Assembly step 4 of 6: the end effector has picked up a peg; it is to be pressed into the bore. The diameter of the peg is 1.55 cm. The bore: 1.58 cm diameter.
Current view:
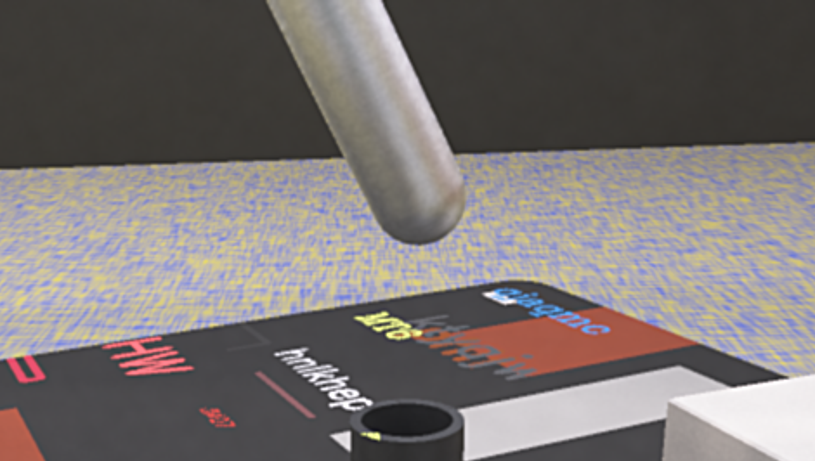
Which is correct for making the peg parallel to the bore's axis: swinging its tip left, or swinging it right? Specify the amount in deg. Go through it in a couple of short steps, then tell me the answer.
Tip at [438, 238]
30 mm back along its center line: [356, 69]
If it were straight, that would be at [439, 46]
The difference has a component of 83.1 px left
At about 6.49 px/mm, that's 83.1 / 6.49 = 12.8 mm
Its back end leans asin(12.8 / 30) = 25° that way, so its tip points right
Answer: 25° left

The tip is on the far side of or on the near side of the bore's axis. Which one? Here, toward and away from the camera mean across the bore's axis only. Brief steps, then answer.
Tip at [438, 238], bore at [406, 419]
Gap along the axis ≈ 30.5 mm
Pushed straight in, it lands at [437, 411]
Its miss has a component of 8.0 px to the far side
Scale that way ≈ 2.13 px/mm
Offset = 8.0 / 2.13 = 3.8 mm
Answer: far side

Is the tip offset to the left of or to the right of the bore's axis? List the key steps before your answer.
Tip at [438, 238], bore at [406, 419]
Gap along the axis ≈ 30.5 mm
Pushed straight in, it lands at [437, 411]
Its miss has a component of 30.1 px right
Scale that way ≈ 5.84 px/mm
Offset = 30.1 / 5.84 = 5.2 mm
Answer: right
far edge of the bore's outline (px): [407, 403]
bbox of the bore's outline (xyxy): [360, 403, 453, 437]
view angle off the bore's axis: 68°
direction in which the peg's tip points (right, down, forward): [0.47, 0.84, 0.29]
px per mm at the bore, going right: 5.9
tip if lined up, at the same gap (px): [406, 244]
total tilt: 25°
